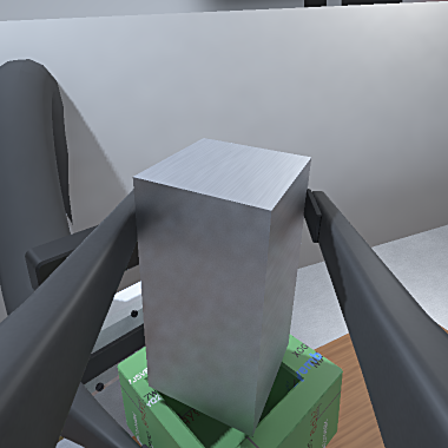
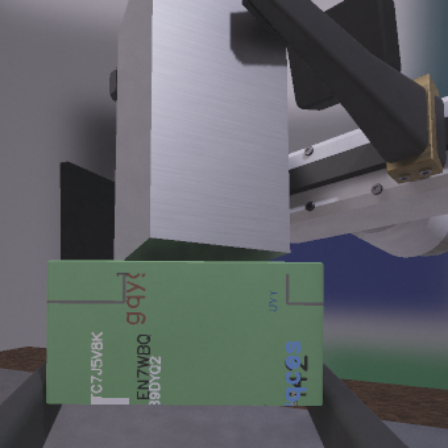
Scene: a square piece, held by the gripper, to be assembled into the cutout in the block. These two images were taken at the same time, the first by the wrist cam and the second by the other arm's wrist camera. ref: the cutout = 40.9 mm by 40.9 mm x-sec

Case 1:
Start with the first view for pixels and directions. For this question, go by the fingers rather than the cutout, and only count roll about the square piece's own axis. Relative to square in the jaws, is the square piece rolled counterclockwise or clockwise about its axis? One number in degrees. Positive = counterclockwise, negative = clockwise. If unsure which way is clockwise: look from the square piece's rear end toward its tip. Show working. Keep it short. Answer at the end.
Across its tip, its midline runs from (178, 344) to (272, 384)
Square in the fingers, that would run from (171, 361) to (275, 364)
So it's rolled about 24° clockwise
So: -24

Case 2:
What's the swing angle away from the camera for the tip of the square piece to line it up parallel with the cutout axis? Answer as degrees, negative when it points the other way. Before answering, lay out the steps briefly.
Tip at (223, 363)
50 mm back along its center line: (227, 253)
If it were straight, that would be at (218, 248)
The difference has a component of 5.0 px towards the camera
At about 1.63 px/mm, that's 5.0 / 1.63 = 3.1 mm
Its rear end leans asin(3.1 / 50) = 4° that way, so its tip points away from the camera
So: -4

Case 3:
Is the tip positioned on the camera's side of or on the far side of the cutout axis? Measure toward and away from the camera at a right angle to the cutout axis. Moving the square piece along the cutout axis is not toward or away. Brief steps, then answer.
The first view: tip at (223, 363), cutout at (223, 378)
The second view: tip at (194, 261), cutout at (200, 276)
Let g be the gap along the axis, d the offset away from the first view's camera, and s the offset to the right in the first view
s ≈ 0.1 mm
In the first view it looks 5.0 mm out along the axis: 0.66 g + 0.75 d = 5.0
In the second view it looks 4.5 mm out along the axis: 1.0 g + 0.08 d - 0.06 s = 4.5
Solving: g = 4.3 mm, d = 2.9 mm
So: Far side

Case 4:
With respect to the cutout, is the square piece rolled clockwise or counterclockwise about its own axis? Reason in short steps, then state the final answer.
Across its tip, its midline runs from (178, 344) to (272, 384)
Matched to the cutout, that would run from (191, 332) to (262, 400)
So it's rolled about 22° counterclockwise
So: Counterclockwise

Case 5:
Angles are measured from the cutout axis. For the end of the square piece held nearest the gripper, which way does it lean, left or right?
right
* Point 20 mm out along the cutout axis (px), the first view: (221, 336)
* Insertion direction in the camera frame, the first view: [0.02, 0.95, 0.32]
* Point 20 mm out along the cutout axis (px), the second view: (200, 210)
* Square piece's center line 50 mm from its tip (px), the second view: (194, 101)
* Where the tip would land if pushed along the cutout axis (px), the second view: (193, 275)
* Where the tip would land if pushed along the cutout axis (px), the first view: (223, 371)

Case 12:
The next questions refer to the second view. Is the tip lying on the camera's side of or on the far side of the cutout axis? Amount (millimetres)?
Camera's side, 2.2 mm

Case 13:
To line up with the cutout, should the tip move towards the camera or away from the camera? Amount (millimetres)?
Away, 2.2 mm
